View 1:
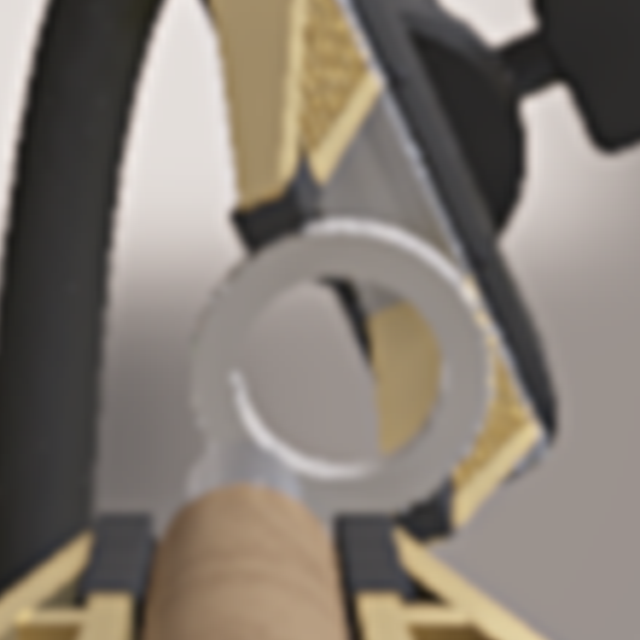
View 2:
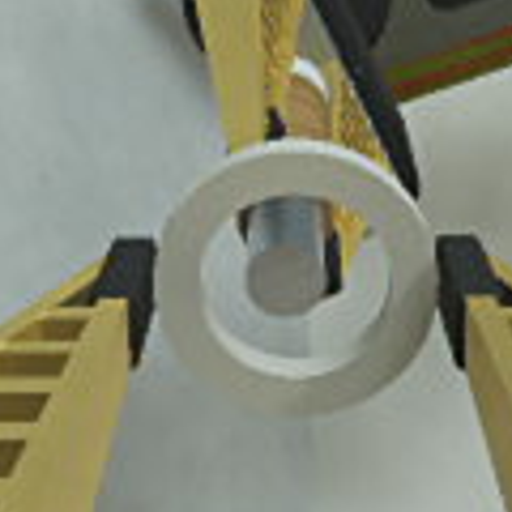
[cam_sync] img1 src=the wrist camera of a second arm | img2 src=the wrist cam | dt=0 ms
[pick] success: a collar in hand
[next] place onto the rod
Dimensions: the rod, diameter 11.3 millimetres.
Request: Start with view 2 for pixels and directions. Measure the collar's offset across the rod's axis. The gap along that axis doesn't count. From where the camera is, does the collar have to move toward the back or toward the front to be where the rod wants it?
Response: back

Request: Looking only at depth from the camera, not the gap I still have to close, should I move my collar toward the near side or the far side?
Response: Toward the far side.

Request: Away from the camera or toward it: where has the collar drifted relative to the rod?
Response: Toward it

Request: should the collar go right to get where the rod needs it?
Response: no
